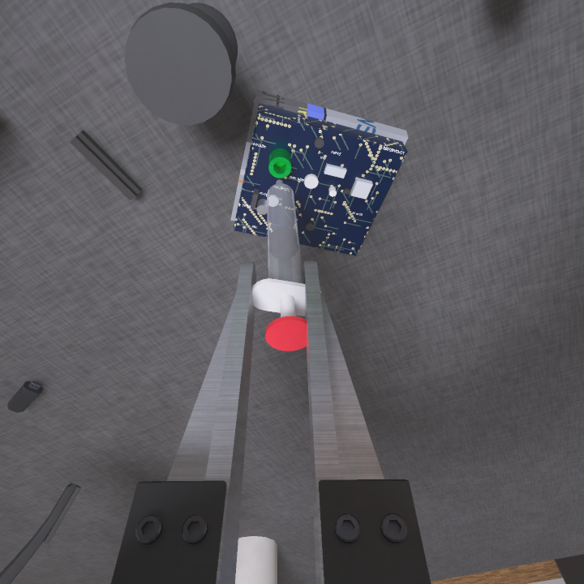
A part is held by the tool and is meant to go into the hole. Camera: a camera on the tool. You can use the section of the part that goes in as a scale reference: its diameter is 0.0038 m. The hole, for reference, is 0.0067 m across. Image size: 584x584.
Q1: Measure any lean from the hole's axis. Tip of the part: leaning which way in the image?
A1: Left
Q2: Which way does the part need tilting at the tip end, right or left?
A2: Right
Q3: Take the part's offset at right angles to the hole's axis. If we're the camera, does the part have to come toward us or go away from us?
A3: away from us
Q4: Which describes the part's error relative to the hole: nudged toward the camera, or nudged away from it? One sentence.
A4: It's nudged toward the camera.
